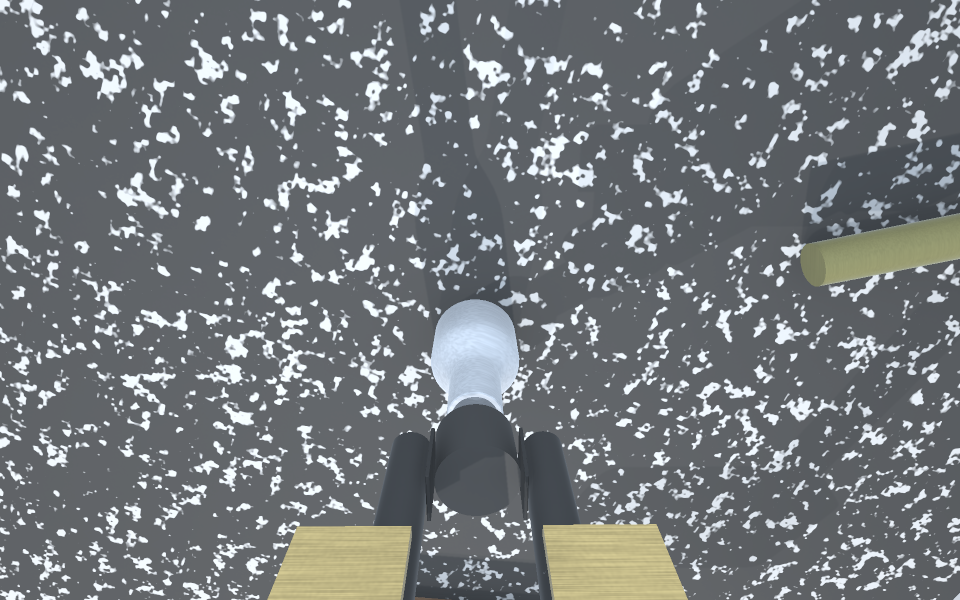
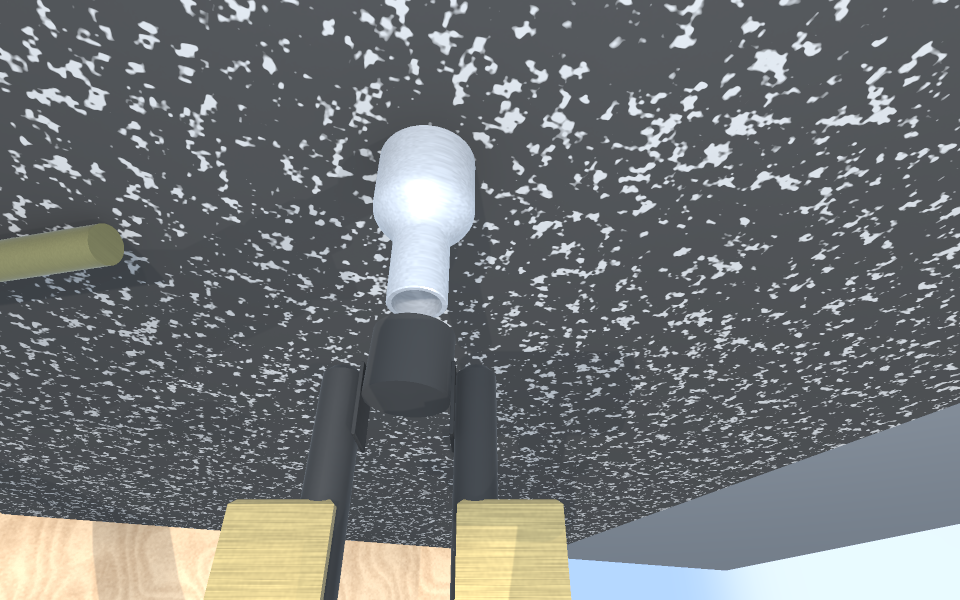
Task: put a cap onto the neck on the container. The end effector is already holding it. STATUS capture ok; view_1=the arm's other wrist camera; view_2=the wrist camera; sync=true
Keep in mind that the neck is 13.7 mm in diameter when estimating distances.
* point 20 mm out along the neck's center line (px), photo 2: [410, 387]
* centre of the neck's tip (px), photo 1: [475, 417]
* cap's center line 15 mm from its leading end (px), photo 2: [405, 399]
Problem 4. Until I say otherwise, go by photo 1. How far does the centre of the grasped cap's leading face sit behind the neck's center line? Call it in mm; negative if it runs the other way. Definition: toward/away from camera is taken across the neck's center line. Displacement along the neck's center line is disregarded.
0.1
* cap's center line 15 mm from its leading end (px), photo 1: [478, 480]
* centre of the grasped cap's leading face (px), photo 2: [414, 334]
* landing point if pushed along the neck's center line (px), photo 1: [474, 417]
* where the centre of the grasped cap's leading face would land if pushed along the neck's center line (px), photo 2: [417, 304]
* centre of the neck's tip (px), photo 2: [416, 304]
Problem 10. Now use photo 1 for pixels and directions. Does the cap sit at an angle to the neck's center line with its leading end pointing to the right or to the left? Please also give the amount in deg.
left, 3°
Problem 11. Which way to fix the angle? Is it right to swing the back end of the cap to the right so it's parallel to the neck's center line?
no
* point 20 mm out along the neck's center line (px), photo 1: [474, 471]
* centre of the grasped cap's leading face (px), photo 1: [474, 436]
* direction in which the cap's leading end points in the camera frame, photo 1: [-0.06, -0.36, 0.93]
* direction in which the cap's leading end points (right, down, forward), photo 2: [0.05, -0.83, 0.56]
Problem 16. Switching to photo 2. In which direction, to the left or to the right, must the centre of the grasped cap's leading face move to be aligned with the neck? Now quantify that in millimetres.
left, 0.1 mm
